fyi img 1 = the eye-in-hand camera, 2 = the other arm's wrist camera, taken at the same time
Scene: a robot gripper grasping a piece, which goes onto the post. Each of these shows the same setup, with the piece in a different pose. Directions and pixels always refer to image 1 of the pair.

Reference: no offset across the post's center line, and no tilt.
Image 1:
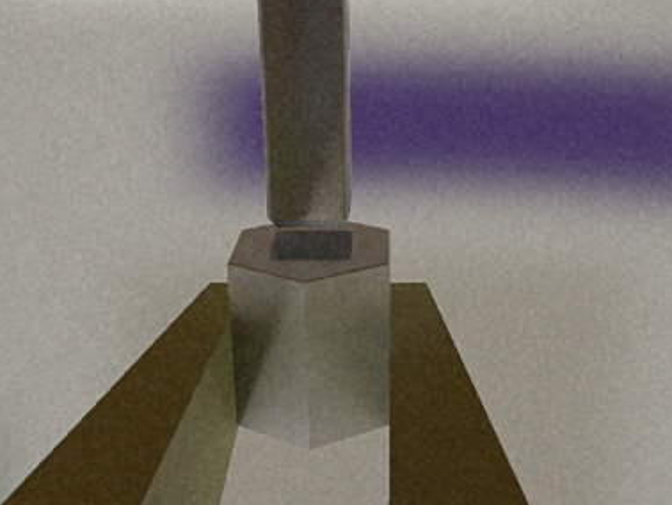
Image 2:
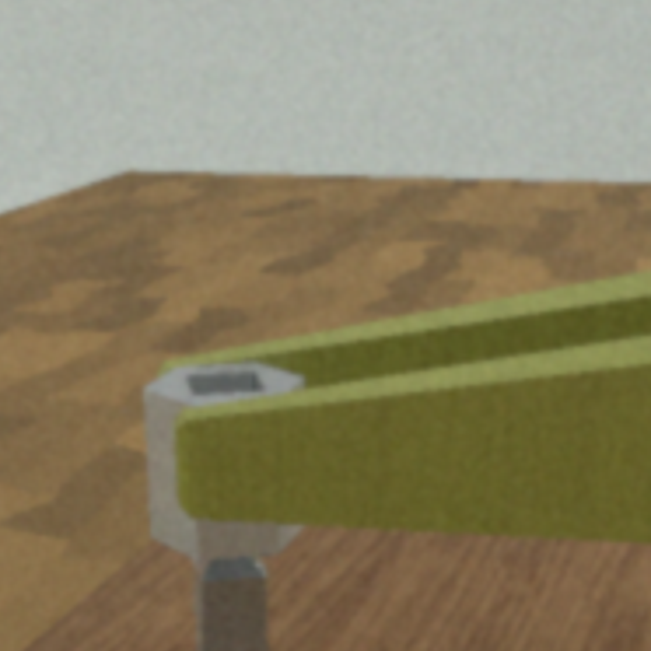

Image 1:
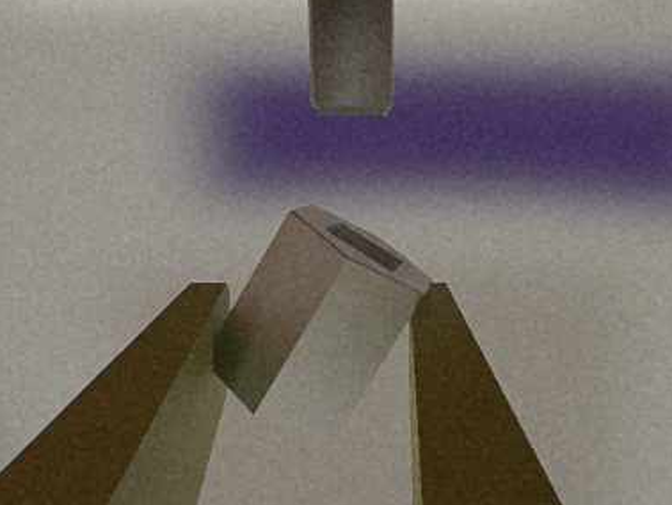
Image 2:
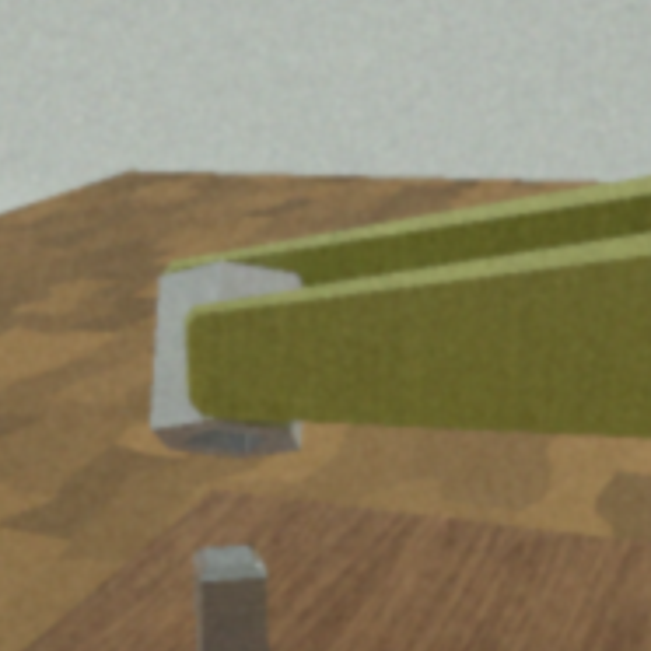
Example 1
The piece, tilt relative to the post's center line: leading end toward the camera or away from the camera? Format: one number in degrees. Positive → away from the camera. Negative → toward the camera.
8.4
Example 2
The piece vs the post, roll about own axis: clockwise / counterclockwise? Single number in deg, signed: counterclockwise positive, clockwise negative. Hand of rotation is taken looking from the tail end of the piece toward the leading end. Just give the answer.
12.1
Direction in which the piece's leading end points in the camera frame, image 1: [0.51, -0.85, -0.13]

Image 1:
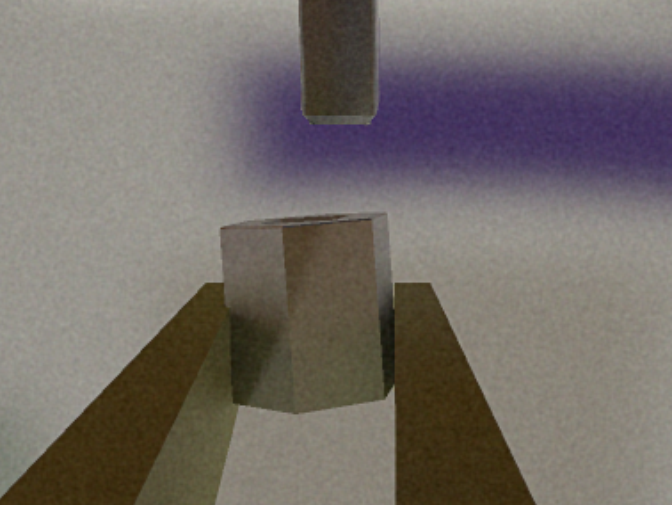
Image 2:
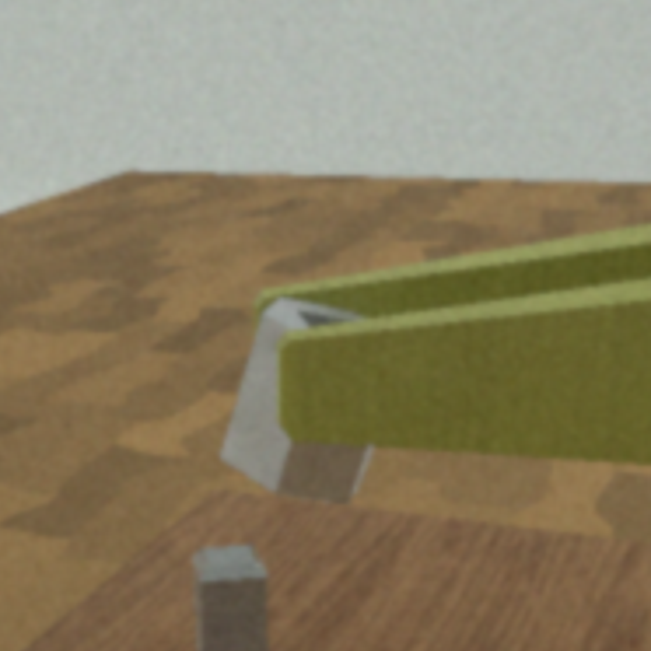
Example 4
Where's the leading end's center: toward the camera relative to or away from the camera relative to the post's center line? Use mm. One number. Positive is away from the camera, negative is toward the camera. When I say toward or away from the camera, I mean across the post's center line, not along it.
-12.4
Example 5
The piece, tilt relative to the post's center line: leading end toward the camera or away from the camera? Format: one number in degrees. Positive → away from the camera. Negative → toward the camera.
16.9
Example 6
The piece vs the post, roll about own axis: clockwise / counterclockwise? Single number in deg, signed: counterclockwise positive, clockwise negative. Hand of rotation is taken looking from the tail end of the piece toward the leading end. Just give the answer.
6.6
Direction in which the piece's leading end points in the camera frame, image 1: [-0.07, -1.00, -0.04]

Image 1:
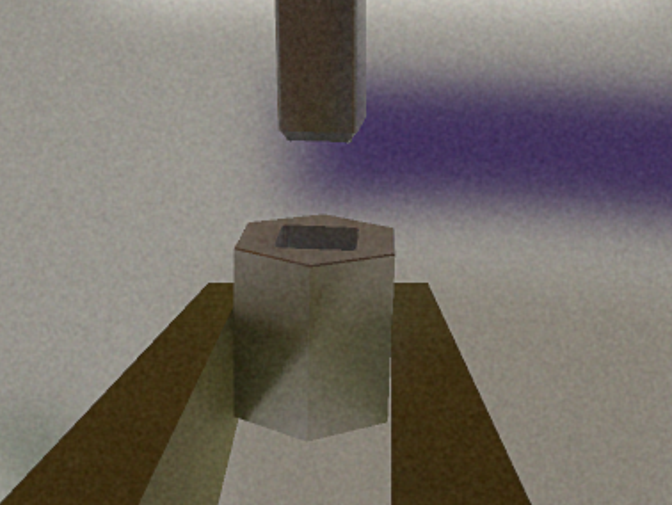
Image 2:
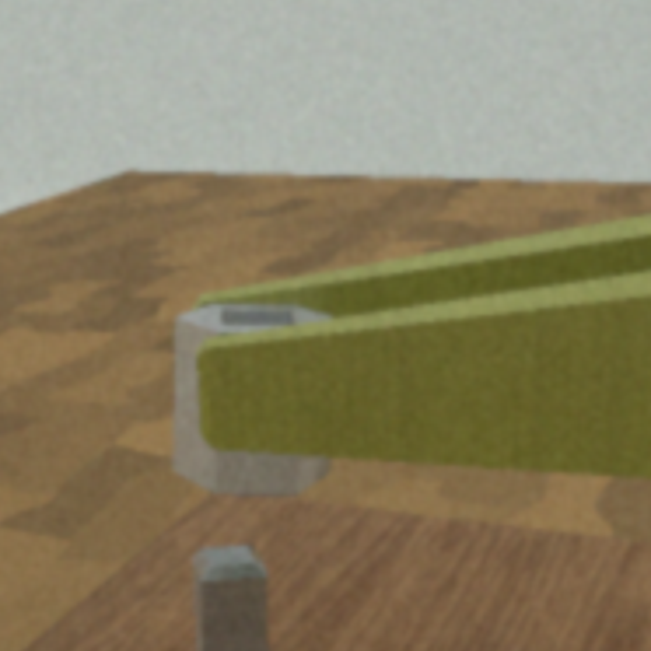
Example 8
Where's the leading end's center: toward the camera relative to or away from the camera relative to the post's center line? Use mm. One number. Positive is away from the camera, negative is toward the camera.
-4.6
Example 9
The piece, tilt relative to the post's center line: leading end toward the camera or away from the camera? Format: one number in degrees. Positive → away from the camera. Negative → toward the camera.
3.0
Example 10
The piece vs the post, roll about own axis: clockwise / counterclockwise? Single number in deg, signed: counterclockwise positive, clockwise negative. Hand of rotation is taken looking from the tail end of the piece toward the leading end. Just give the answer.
-5.5
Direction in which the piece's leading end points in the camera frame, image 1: [0.04, -0.97, -0.25]

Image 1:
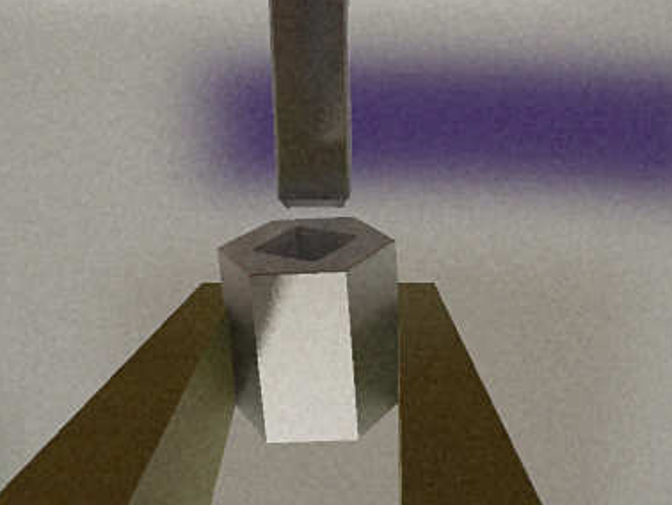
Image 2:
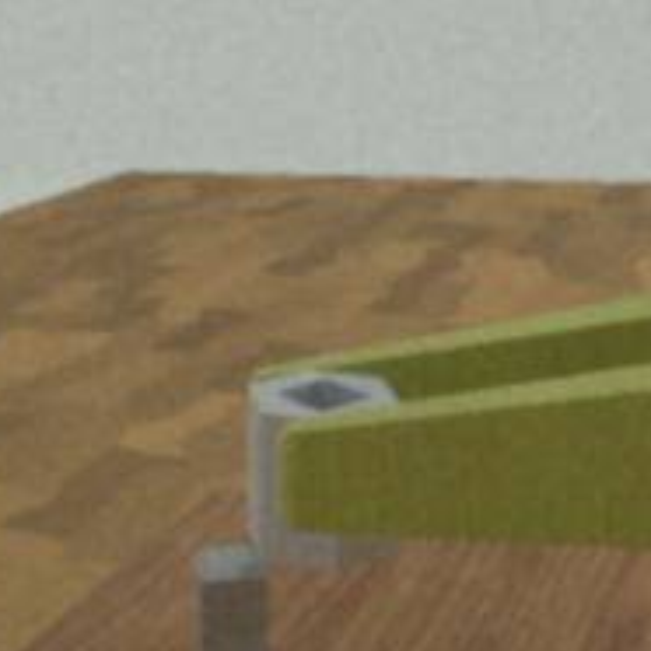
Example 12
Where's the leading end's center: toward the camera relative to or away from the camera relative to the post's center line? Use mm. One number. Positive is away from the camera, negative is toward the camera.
-17.2
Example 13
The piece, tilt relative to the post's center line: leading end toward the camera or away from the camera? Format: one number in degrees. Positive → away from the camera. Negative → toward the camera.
1.4
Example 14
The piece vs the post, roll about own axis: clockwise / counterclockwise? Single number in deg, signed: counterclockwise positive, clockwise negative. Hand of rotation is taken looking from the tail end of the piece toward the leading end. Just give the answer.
30.8
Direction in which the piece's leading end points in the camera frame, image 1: [-0.05, -0.95, -0.31]
